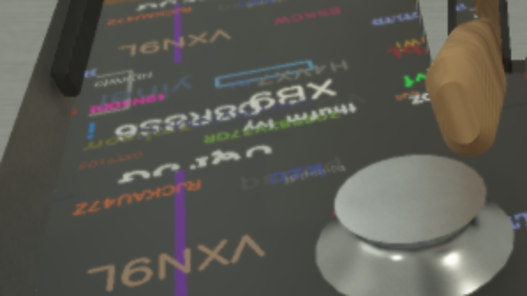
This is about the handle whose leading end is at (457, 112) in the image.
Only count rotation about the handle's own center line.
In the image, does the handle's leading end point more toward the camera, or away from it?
Toward
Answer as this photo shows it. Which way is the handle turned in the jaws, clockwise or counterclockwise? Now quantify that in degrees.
17° counterclockwise
